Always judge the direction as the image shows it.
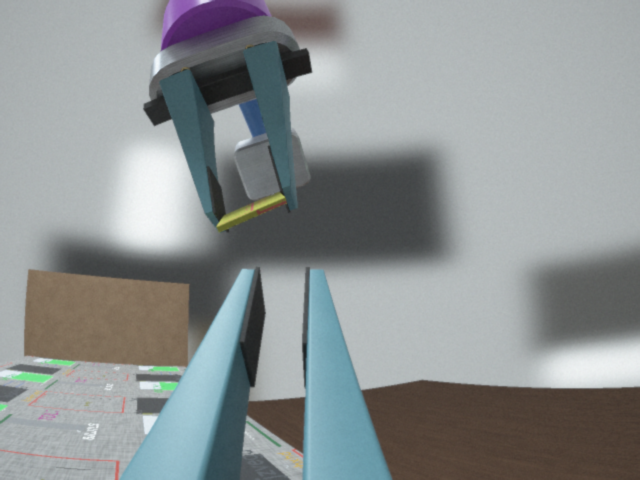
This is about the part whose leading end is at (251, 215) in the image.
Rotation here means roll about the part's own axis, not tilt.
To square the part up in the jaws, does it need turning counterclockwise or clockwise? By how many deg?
clockwise, 5°
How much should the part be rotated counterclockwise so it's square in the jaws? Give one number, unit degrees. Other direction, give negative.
-5
